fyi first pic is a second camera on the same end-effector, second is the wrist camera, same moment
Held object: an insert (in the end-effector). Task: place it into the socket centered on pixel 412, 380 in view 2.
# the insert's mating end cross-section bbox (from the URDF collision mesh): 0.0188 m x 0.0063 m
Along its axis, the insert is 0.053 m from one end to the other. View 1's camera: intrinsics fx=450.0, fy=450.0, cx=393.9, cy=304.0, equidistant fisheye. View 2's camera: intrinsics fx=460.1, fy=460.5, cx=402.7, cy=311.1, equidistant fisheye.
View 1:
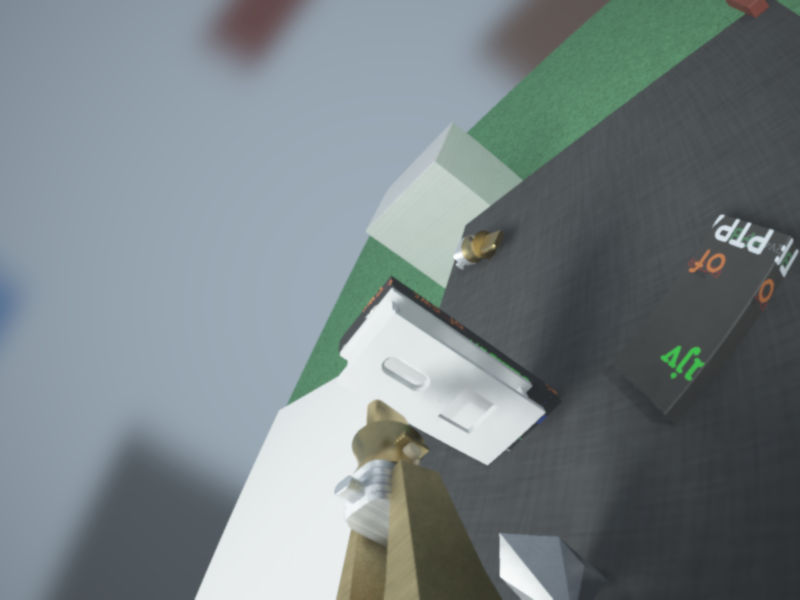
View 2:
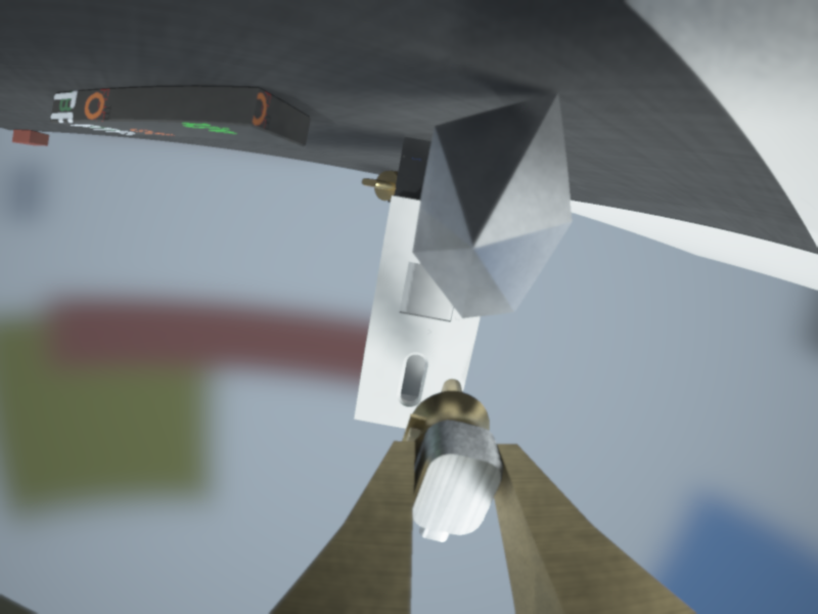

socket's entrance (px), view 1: (406, 374)
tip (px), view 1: (388, 412)
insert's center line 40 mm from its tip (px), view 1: (389, 491)
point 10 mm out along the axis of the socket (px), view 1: (407, 389)
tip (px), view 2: (445, 400)
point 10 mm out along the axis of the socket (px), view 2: (412, 391)
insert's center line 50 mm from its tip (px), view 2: (455, 488)
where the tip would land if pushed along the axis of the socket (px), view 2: (444, 387)
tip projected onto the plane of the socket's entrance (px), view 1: (387, 393)

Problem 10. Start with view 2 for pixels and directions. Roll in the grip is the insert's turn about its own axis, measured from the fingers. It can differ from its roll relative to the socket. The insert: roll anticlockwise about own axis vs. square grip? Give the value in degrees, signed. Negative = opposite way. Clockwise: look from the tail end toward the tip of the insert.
-14

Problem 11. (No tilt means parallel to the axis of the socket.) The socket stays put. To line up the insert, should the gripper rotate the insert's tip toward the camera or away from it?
Rotate the tip 2° away from the camera.

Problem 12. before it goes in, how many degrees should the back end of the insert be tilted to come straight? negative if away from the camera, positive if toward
+2°

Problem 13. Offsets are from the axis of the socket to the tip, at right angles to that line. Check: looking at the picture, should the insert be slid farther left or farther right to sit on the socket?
Farther left

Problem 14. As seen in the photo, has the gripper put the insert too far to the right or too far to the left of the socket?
It has put it too far to the right.

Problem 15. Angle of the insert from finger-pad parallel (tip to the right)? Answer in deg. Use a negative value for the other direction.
0

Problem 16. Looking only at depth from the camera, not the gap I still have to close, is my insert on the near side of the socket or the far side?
It's on the far side.

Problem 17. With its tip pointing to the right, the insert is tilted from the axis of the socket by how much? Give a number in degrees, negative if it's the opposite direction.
0

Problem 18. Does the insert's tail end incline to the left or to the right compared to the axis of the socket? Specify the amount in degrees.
0°

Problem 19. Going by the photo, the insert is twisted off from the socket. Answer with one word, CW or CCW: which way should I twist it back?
CCW

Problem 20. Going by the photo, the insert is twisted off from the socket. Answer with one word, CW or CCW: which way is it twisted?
CW
